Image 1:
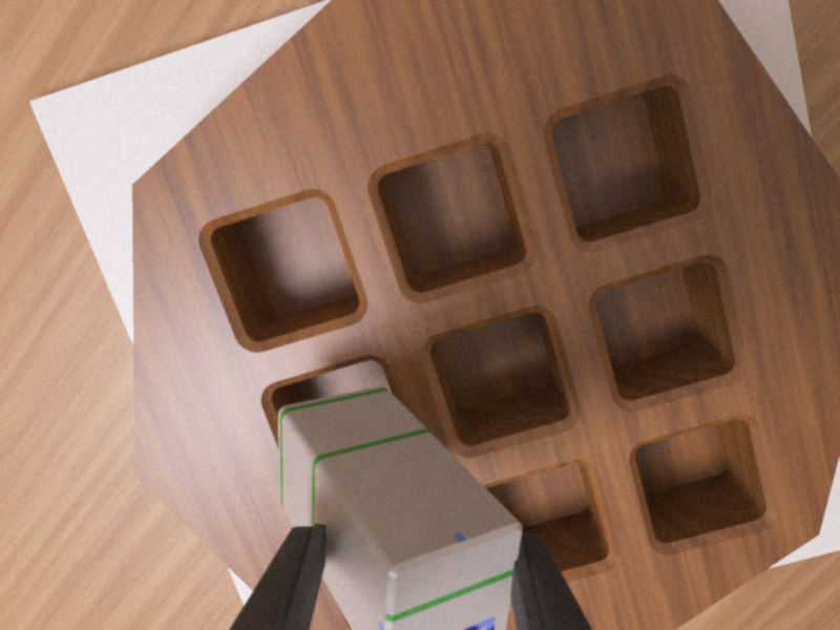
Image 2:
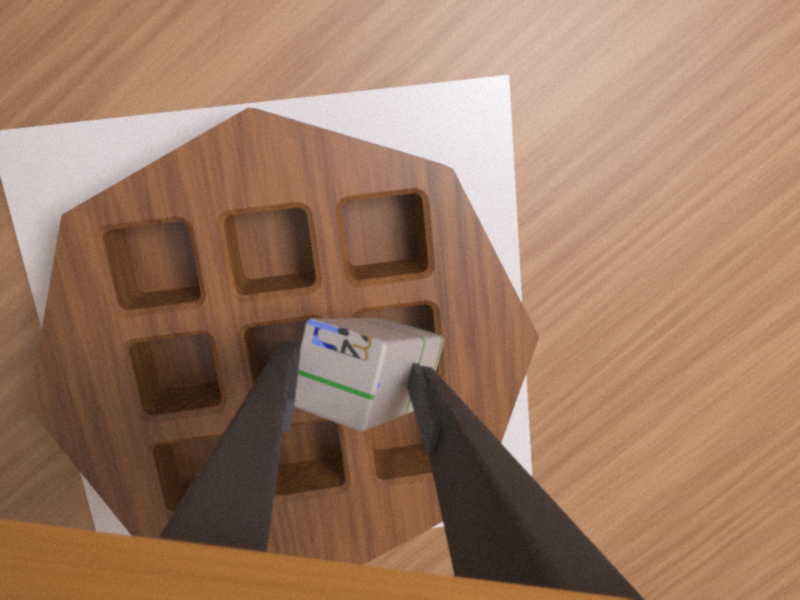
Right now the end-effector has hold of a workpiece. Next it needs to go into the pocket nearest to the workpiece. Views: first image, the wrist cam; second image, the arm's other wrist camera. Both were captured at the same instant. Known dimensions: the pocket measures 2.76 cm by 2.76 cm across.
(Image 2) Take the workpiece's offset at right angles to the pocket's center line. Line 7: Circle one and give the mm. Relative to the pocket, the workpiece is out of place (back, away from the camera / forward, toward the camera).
Back, away from the camera, 1.6 mm
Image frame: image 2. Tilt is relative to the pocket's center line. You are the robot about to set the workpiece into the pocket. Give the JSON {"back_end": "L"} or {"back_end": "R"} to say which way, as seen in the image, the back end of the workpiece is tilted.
{"back_end": "L"}
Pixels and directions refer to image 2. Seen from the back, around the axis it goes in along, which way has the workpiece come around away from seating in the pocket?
Clockwise
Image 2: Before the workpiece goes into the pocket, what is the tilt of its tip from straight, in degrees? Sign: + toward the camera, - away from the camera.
-24.3°
